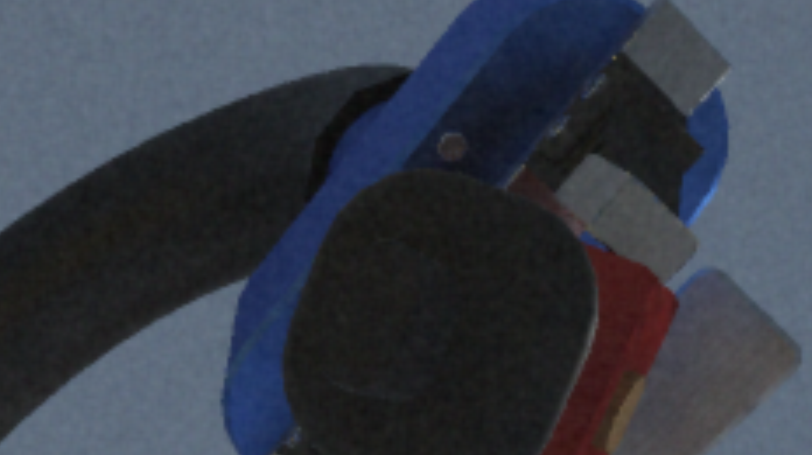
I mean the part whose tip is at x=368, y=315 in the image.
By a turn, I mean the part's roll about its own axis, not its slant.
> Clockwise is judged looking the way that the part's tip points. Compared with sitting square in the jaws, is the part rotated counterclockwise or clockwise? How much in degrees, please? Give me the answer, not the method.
Clockwise, 20°

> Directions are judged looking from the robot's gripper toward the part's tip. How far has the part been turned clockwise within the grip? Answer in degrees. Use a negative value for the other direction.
20

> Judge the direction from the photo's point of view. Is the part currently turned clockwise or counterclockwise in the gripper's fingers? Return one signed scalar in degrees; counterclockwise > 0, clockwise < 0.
20
